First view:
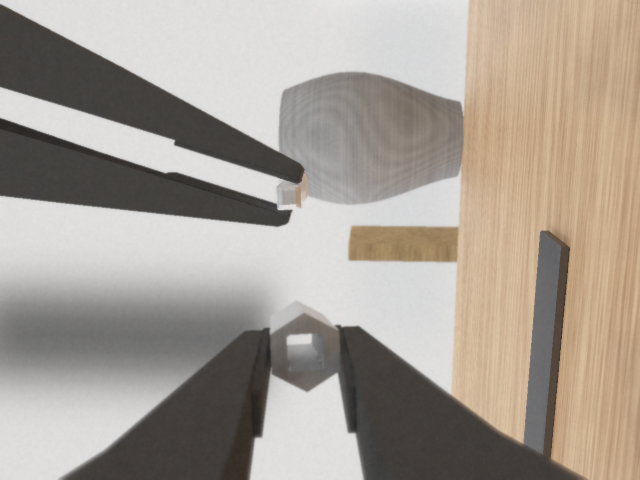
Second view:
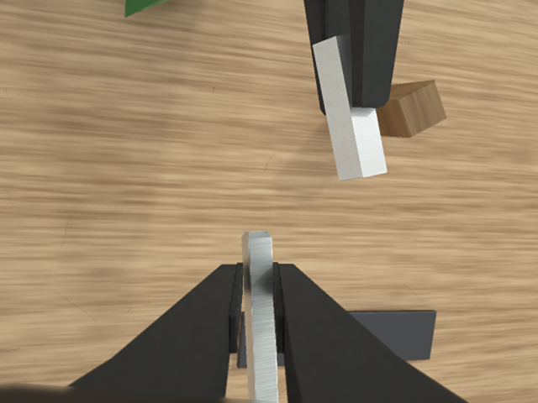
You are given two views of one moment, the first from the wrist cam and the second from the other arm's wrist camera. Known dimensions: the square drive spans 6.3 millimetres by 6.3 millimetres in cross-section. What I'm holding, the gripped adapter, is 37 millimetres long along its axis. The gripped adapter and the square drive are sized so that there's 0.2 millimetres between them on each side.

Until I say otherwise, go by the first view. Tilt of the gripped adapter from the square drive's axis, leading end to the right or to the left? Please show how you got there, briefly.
Leading end at (297, 330)
30 mm back along its center line: (303, 347)
If it were straight, that would be at (296, 370)
The difference has a component of 6.8 px to the right
At about 5.03 px/mm, that's 6.8 / 5.03 = 1.4 mm
Its tail end leans asin(1.4 / 30) = 3° that way, so its leading end points to the left
Final answer: left
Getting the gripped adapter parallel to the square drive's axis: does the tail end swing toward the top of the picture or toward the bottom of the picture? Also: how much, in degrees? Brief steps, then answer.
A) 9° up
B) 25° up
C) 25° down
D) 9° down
Leading end at (297, 330)
30 mm back along its center line: (303, 347)
If it were straight, that would be at (296, 370)
The difference has a component of 22.6 px toward the top of the picture
At about 4.87 px/mm, that's 22.6 / 4.87 = 4.6 mm
Its tail end leans asin(4.6 / 30) = 9° that way, so its leading end points toward the bottom of the picture
Final answer: D
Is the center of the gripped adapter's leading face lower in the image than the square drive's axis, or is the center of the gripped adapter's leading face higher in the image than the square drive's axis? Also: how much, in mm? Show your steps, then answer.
Leading end at (297, 330), square drive at (288, 197)
Gap along the axis ≈ 12.8 mm
Pushed straight on, it lands at (297, 317)
Its miss has a component of 120.0 px toward the bottom of the picture
Scale that way ≈ 3.75 px/mm
Offset = 120.0 / 3.75 = 32.0 mm
Final answer: 32.0 mm lower
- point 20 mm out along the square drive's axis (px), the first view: (287, 202)
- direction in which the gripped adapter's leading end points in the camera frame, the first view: [-0.08, 0.03, 1.00]
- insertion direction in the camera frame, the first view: [-0.04, -0.12, 0.99]
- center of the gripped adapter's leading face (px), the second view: (363, 176)
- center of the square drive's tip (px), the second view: (256, 231)
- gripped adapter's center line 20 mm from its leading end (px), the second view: (349, 104)
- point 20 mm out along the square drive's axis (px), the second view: (252, 152)
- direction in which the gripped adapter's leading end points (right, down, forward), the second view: [0.20, 0.98, 0.06]
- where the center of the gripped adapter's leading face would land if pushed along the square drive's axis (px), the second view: (364, 222)
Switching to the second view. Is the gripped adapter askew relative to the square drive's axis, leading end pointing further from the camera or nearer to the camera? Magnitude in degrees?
1° further
